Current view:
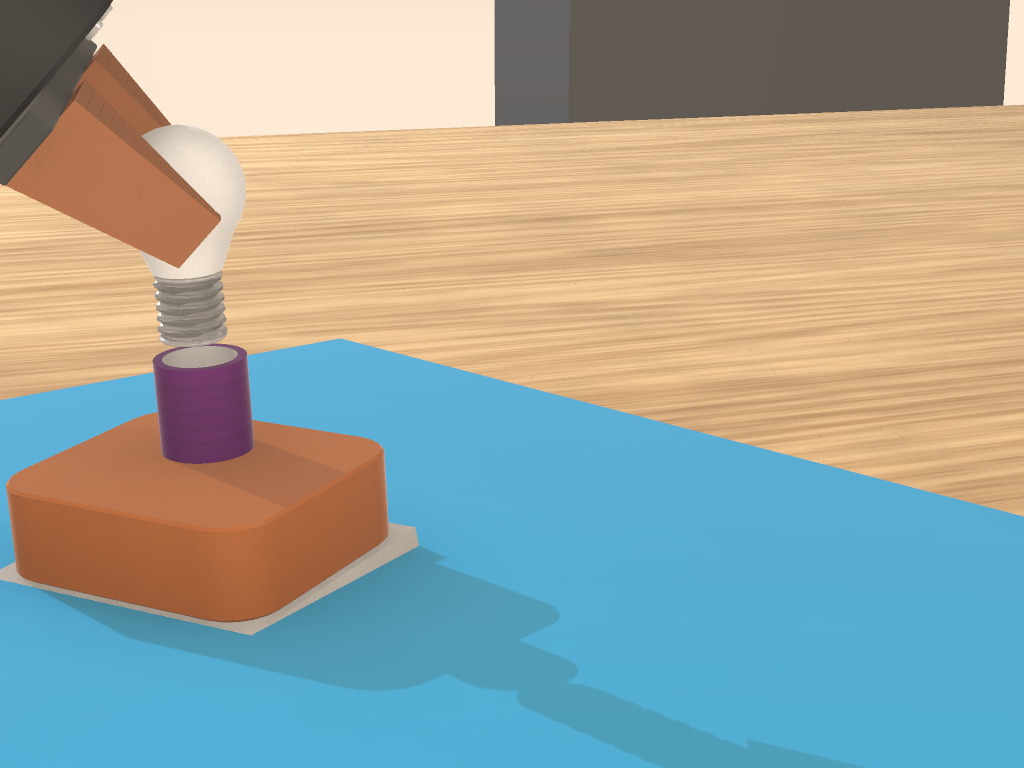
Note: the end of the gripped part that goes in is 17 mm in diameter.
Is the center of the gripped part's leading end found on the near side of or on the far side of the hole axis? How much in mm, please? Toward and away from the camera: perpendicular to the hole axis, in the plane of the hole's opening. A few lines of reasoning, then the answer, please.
Leading end at (193, 338), hole at (199, 356)
Gap along the axis ≈ 5.9 mm
Pushed straight in, it lands at (195, 361)
Its miss has a component of 4.3 px to the near side
Scale that way ≈ 1.15 px/mm
Offset = 4.3 / 1.15 = 3.7 mm
So: 3.7 mm to the near side
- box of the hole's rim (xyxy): [162, 346, 237, 367]
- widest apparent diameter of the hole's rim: 76 px
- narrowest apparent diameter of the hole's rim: 21 px
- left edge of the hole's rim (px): (162, 360)
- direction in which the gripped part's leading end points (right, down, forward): [0.04, 0.95, 0.31]
